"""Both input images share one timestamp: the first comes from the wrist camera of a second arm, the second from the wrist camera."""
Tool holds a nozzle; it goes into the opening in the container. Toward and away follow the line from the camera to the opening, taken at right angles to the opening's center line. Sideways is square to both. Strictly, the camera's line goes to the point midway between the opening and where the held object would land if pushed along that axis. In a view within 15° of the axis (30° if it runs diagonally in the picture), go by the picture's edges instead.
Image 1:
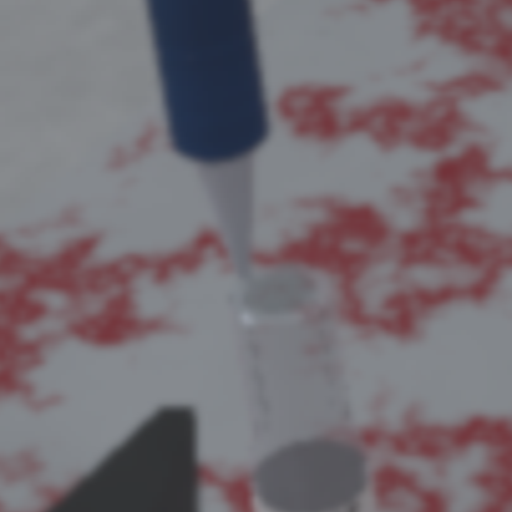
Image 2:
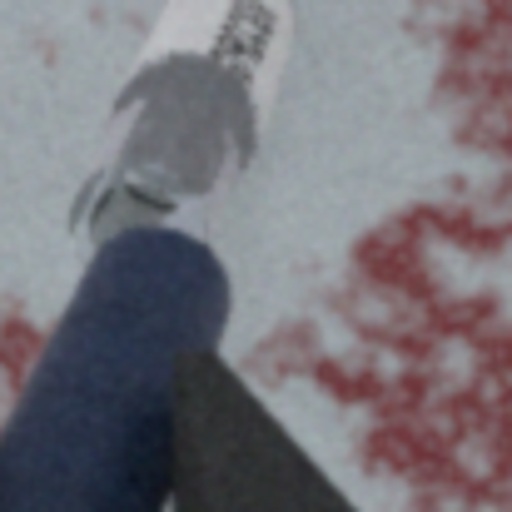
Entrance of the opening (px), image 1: [279, 291]
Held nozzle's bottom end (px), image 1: [244, 276]
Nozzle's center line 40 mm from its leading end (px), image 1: [201, 16]
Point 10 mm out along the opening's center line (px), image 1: [269, 230]
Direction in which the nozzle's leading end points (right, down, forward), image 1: [0.07, 0.82, 0.57]
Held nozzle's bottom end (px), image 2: [195, 204]
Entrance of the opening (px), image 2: [137, 230]
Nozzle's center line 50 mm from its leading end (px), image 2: [96, 438]
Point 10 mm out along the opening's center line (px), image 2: [120, 269]
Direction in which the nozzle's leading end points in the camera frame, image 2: [0.17, -0.37, 0.91]
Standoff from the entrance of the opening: 0 mm
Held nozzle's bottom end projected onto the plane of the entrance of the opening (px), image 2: [195, 203]
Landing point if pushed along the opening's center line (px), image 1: [244, 277]

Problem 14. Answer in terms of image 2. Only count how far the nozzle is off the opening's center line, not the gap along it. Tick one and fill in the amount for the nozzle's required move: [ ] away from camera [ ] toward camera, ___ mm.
Away from camera, 5 mm

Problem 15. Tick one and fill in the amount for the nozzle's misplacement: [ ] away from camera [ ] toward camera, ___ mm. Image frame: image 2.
Toward camera, 5 mm

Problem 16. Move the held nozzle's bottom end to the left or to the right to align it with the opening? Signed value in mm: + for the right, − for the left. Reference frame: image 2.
-4

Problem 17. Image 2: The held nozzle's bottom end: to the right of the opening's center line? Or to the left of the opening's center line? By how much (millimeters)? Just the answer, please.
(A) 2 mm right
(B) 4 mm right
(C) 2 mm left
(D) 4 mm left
B

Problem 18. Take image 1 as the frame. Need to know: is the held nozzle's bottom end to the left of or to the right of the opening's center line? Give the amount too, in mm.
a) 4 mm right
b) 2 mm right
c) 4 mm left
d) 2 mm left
c

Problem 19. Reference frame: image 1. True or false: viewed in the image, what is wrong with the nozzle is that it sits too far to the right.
False
